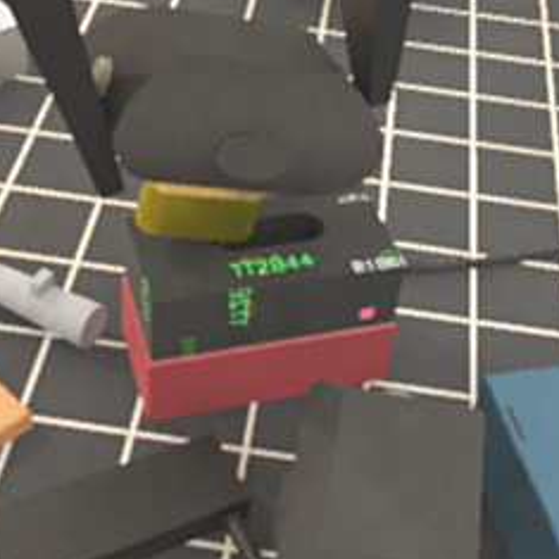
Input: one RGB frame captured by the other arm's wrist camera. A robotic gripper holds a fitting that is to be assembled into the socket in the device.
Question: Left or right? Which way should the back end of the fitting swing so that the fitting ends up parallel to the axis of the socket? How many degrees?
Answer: Left, 11°
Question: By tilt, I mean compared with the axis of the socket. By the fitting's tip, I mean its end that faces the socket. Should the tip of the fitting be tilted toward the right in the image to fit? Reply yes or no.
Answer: yes
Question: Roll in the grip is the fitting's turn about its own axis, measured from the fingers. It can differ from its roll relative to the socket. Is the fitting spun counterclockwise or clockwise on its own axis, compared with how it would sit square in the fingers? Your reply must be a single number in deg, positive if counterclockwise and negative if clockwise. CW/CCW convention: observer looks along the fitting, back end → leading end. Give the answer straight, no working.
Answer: -1
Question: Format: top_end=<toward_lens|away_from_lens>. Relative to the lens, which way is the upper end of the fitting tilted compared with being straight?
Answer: top_end=away_from_lens
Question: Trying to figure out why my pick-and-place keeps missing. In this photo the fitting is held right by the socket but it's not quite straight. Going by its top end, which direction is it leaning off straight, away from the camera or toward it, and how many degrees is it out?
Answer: Away from the camera, 11°
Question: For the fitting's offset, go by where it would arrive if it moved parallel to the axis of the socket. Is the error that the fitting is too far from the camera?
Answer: No
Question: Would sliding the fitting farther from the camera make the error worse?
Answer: No
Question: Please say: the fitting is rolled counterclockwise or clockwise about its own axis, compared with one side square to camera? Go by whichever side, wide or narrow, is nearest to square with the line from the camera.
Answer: Counterclockwise
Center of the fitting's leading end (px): [192, 227]
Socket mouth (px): [267, 231]
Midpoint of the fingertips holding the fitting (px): [243, 140]
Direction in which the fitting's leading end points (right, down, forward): [-0.29, 0.83, 0.48]
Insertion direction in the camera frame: [-0.09, 0.75, 0.66]
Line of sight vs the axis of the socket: 49°
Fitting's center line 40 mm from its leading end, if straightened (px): [199, 80]
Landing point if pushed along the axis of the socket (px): [191, 239]
